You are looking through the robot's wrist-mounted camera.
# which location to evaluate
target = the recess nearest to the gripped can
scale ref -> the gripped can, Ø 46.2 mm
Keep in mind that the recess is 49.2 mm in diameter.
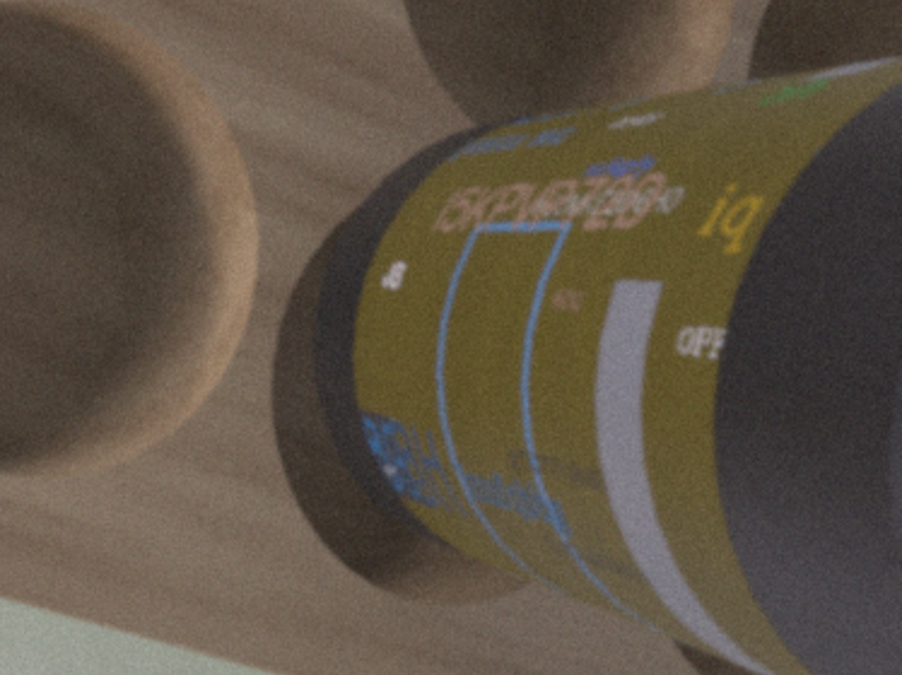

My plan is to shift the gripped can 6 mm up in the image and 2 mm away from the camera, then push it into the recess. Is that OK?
Not yet. That move goes the wrong way. Swing the gripped can's rear end 5° up in the image and 10° away from the camera, pivoting on its leading end. Move the gripped can 6 mm down in the image and 2 mm away from the camera. Then slide it straight in.
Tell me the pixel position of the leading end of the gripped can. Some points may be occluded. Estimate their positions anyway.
(510, 339)
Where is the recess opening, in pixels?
(459, 390)
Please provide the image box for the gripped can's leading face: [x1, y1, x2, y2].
[323, 141, 689, 532]
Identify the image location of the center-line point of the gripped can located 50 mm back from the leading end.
(865, 380)
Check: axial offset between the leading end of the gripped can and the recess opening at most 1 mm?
No
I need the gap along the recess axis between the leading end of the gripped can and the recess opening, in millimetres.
11 mm
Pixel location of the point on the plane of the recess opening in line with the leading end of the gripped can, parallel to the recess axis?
(446, 341)
